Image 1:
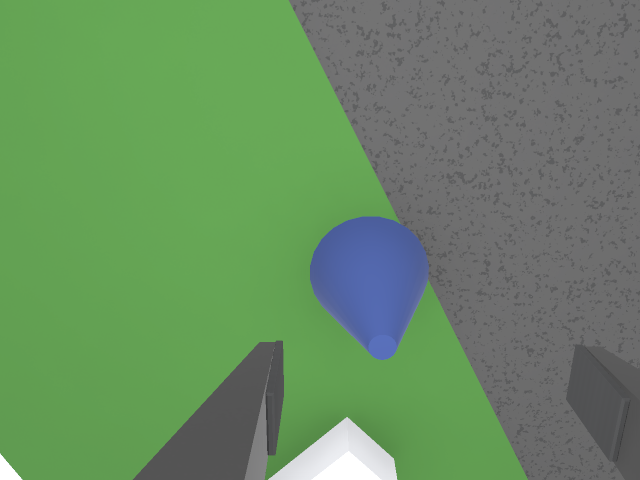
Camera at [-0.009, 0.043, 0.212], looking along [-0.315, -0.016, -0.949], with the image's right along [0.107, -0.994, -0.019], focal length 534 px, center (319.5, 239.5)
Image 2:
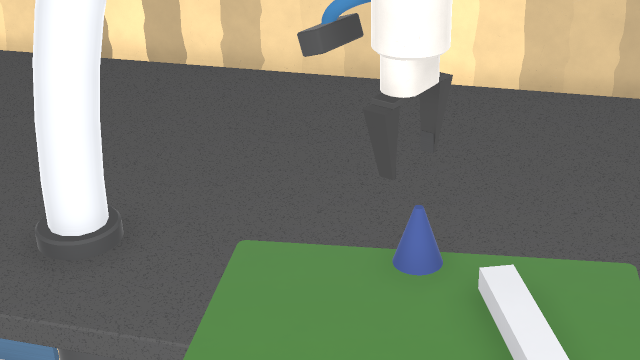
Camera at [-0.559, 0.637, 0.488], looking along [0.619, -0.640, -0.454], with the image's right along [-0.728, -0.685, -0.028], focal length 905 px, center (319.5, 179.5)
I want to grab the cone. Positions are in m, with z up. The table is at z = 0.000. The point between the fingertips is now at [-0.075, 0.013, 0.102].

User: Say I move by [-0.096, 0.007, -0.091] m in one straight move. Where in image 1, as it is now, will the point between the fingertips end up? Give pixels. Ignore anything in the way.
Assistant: [341, 442]

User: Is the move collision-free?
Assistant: Yes
